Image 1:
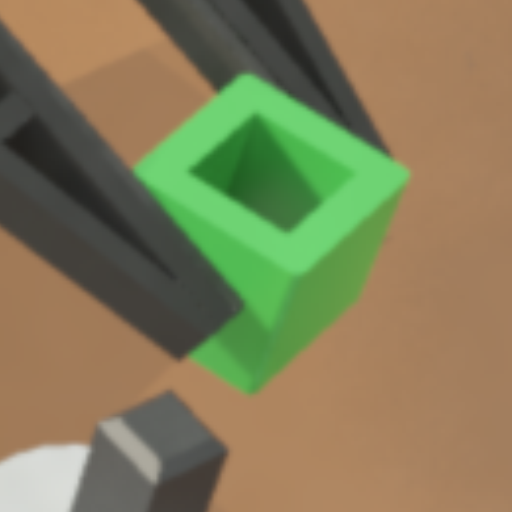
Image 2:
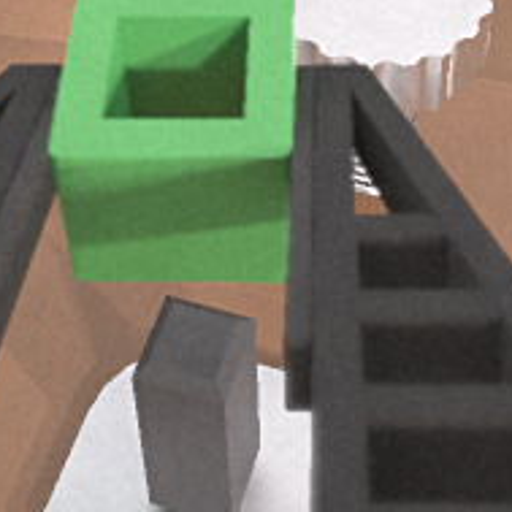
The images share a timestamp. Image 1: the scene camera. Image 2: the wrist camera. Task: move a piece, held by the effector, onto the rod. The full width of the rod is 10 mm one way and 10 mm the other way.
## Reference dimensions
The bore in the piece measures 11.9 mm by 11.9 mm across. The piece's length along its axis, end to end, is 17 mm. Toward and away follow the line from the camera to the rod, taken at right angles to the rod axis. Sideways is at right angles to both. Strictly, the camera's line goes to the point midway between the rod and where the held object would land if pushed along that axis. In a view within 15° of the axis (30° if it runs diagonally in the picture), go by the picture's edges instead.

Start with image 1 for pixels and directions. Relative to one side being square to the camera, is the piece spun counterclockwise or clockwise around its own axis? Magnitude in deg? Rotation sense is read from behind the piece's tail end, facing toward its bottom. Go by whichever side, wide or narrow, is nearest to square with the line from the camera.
21° clockwise

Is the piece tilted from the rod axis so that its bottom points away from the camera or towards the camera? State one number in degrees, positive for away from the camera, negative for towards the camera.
0

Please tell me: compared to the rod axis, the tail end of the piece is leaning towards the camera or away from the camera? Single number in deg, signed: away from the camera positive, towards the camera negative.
0

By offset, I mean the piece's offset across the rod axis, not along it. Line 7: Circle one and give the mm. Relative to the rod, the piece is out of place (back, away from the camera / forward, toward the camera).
Forward, toward the camera, 1.4 mm

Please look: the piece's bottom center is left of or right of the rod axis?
Right

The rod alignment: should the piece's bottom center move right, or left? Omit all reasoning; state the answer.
Left

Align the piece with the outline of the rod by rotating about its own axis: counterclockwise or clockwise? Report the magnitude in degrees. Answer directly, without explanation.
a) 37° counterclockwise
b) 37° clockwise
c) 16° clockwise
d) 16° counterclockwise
c

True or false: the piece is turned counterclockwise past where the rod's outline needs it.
True
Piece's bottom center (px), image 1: (225, 296)
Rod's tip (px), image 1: (166, 427)
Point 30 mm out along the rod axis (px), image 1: (233, 227)
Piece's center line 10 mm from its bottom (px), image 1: (251, 226)
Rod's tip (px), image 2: (193, 340)
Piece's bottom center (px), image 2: (191, 192)
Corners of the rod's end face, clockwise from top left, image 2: (173, 302), (237, 319), (215, 380), (148, 361)
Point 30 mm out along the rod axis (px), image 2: (177, 154)
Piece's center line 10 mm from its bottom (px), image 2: (184, 122)
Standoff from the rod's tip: 22.1 mm
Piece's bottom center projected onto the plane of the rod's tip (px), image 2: (201, 324)
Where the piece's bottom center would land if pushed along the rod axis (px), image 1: (176, 440)
